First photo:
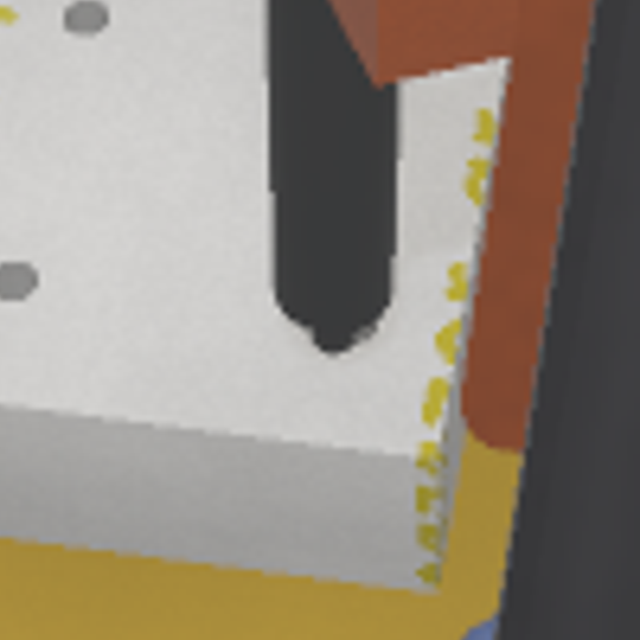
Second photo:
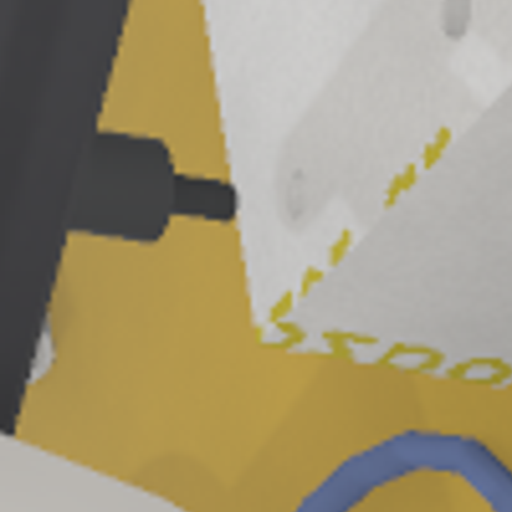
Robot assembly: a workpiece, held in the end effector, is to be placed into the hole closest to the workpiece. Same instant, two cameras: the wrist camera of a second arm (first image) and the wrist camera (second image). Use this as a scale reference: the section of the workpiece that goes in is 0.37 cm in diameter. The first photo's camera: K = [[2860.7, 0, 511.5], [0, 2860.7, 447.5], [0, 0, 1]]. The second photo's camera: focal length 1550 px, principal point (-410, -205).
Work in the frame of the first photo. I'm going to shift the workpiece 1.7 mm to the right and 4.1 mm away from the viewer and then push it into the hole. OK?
No. Tilt the workpiece's tail end 2.1 deg to the left, pivoting on its tip. Then make that move, and push it straight in.
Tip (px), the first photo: (333, 336)
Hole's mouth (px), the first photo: (353, 323)
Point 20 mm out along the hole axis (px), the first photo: (345, 180)
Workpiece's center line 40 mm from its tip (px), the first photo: (334, 15)
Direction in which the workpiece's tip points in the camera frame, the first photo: [-0.05, 0.53, 0.84]
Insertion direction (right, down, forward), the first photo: [-0.02, 0.52, 0.85]
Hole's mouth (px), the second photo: (296, 194)
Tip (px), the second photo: (229, 202)
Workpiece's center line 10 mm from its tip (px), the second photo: (124, 186)
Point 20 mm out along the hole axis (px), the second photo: (79, 157)
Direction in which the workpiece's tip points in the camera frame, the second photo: [0.99, 0.15, 0.01]
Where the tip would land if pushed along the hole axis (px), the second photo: (275, 210)
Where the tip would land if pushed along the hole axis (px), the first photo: (335, 365)
